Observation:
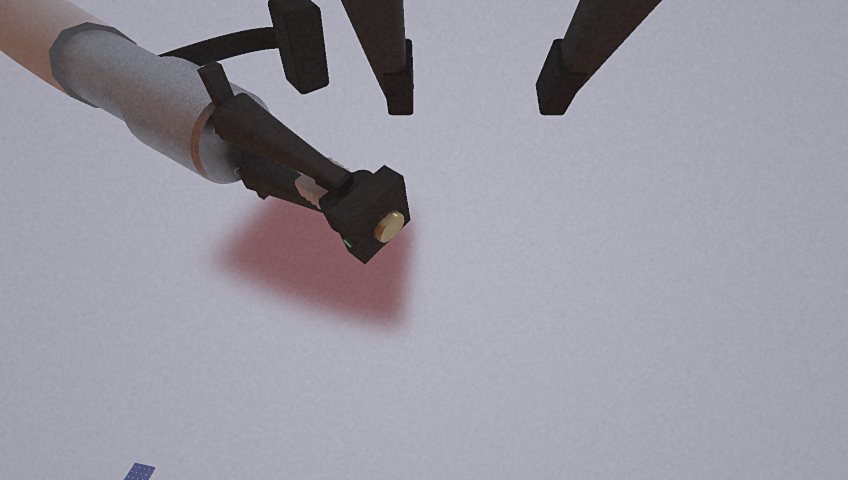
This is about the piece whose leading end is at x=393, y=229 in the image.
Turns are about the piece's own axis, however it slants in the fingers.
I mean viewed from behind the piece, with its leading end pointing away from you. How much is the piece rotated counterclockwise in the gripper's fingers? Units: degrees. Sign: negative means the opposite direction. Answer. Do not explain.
-6
